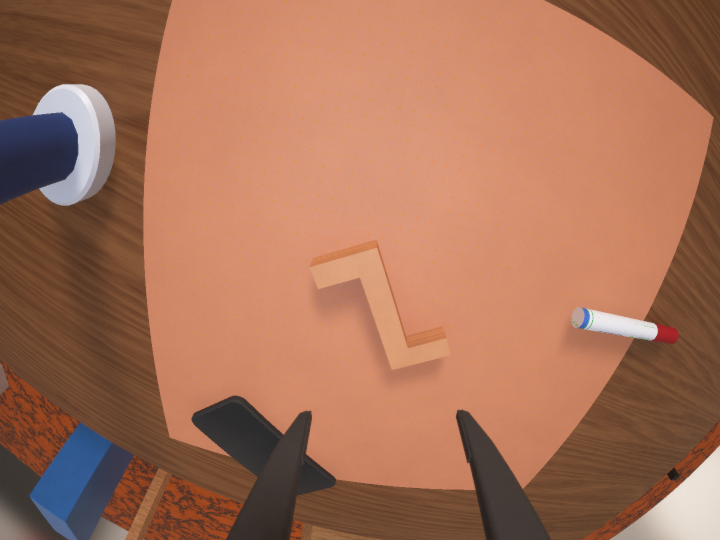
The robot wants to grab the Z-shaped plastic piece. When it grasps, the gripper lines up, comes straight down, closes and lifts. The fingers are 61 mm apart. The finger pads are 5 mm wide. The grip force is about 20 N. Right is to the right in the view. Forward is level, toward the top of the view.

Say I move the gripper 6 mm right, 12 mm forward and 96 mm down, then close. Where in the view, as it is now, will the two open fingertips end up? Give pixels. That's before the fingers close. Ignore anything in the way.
[341, 288] and [436, 288]

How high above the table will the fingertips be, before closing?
8 mm

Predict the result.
It's held firmly, and lifts cleanly.
